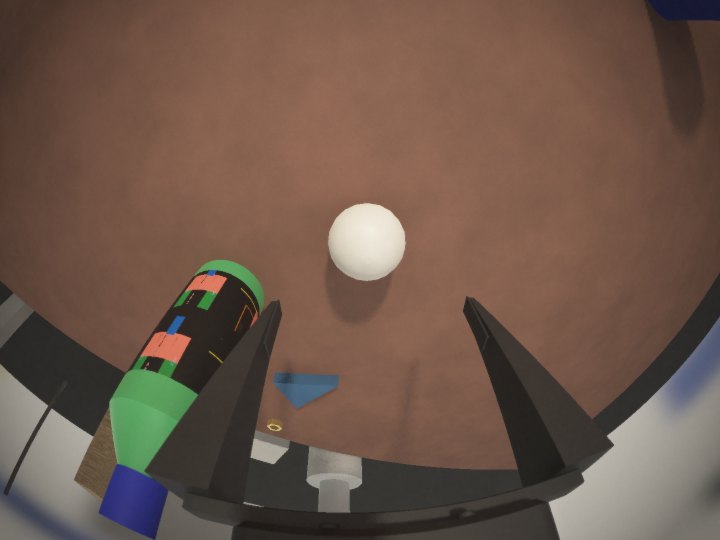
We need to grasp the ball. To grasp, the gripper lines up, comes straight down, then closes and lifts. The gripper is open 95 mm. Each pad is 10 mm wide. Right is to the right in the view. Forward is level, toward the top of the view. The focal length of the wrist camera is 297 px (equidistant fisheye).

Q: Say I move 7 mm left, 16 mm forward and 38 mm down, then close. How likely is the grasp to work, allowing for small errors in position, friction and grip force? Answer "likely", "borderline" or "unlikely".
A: likely
